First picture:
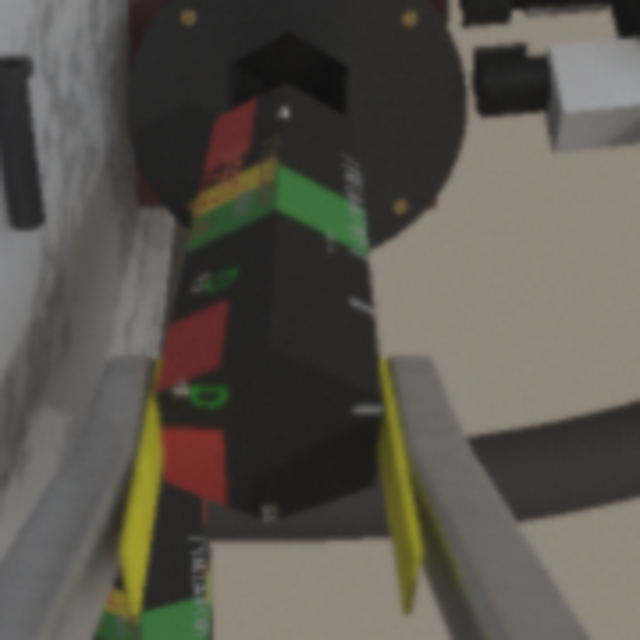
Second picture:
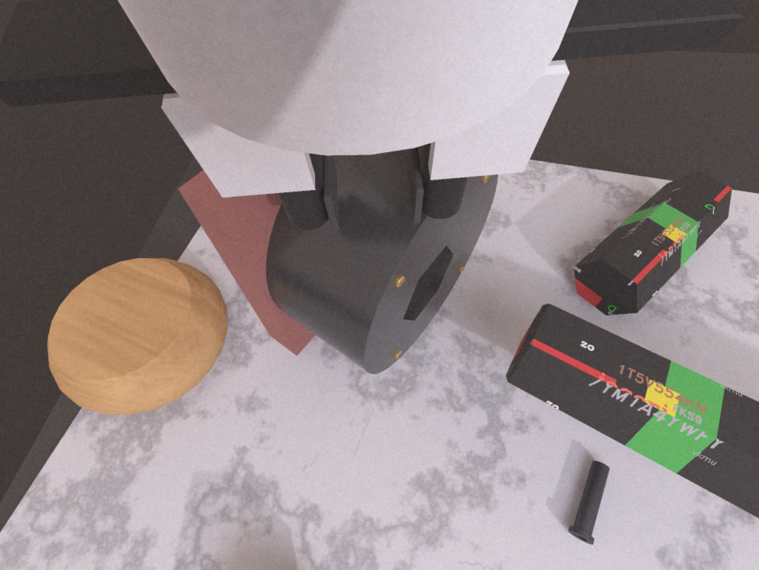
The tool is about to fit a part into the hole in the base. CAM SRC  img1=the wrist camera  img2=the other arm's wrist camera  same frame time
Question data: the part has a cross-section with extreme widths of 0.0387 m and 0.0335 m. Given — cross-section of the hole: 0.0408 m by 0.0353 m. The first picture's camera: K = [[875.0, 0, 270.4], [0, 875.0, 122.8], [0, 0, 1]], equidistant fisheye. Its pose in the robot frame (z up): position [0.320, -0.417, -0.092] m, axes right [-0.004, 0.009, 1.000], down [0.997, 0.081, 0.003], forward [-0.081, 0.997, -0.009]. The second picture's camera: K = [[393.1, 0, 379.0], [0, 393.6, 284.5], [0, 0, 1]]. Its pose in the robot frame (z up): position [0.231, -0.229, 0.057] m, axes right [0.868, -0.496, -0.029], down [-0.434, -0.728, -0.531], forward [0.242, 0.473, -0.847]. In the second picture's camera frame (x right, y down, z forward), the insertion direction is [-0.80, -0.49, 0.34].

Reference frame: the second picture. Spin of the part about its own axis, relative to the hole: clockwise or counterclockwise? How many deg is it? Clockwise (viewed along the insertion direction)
0°

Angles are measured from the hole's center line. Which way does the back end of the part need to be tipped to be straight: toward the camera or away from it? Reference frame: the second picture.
The back end needs to be tipped toward the camera.

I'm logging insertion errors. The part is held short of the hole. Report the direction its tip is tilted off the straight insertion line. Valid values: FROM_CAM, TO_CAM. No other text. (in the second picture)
TO_CAM

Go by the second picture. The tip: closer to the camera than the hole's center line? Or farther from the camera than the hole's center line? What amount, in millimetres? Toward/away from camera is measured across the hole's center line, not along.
1.2 mm farther
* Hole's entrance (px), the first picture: (287, 98)
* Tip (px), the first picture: (284, 155)
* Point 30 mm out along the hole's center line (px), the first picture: (288, 132)
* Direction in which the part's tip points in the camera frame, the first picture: [0.04, -0.41, 0.91]
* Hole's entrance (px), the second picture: (429, 285)
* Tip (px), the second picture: (526, 341)
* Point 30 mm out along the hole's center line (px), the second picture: (491, 321)
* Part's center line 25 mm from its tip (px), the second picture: (588, 373)
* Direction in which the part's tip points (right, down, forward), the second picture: [-0.85, -0.44, 0.27]
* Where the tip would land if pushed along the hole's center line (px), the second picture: (430, 285)
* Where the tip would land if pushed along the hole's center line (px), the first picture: (283, 99)
